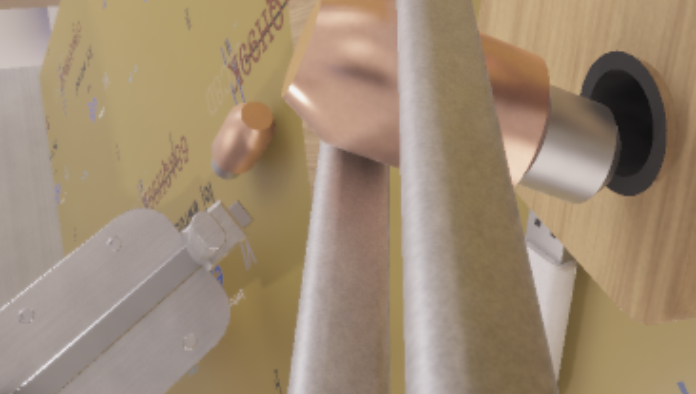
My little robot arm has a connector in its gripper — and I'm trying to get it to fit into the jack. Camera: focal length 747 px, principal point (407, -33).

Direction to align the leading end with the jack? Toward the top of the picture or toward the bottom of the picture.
Up
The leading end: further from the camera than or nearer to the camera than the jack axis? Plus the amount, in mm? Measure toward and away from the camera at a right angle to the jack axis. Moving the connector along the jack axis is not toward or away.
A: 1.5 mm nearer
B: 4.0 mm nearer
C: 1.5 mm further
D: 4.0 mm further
C
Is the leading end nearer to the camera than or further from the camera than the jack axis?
Further
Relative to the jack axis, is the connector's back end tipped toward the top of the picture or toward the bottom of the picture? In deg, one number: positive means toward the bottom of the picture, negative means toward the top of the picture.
-21
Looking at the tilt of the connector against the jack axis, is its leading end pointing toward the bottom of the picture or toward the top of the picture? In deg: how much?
21 deg down
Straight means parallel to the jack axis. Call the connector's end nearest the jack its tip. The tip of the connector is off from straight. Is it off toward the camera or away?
toward
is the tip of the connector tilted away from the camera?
no
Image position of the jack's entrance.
(619, 122)
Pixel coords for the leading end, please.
(599, 157)
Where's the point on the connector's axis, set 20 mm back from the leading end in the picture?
(470, 110)
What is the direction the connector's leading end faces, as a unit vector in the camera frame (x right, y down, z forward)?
[0.91, 0.37, 0.19]
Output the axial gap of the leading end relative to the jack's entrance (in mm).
2.8
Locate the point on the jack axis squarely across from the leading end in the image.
(602, 122)
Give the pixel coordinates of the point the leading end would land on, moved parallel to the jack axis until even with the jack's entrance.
(616, 156)
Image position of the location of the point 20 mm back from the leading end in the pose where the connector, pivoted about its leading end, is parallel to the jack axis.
(468, 165)
